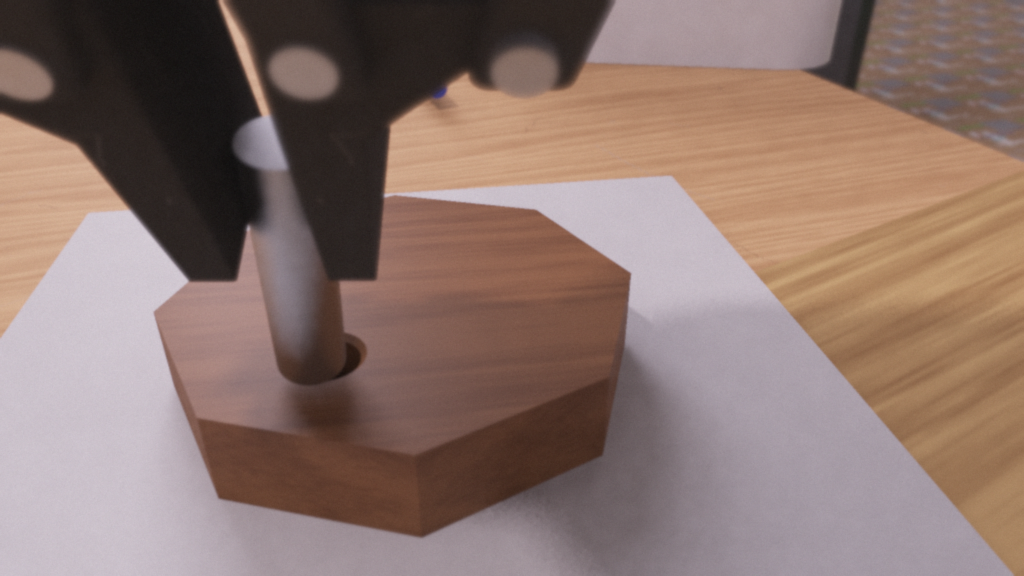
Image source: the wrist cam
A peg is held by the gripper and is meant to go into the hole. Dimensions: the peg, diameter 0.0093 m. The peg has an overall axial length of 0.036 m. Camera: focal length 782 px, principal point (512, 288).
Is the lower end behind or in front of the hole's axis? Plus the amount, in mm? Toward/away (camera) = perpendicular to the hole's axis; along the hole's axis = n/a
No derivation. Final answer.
in front, 3.5 mm

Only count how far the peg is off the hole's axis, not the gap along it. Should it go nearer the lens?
No

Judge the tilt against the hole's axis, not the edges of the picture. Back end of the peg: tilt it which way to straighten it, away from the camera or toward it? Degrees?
Away from the camera, 17°

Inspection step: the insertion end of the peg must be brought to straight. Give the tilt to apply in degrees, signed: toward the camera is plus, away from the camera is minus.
17°

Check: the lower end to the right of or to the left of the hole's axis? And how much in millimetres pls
left, 1.6 mm

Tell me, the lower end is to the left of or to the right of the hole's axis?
left

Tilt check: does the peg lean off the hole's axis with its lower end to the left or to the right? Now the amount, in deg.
left, 1°
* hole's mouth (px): (323, 355)
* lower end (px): (311, 357)
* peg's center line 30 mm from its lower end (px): (287, 189)
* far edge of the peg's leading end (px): (307, 331)
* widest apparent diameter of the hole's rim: 76 px
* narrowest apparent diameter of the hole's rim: 42 px
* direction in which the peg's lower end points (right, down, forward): [-0.10, 0.67, 0.73]
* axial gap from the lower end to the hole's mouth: 2.4 mm
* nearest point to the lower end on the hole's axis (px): (320, 341)
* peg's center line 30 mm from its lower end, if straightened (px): (278, 149)
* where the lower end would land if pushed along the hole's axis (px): (314, 371)
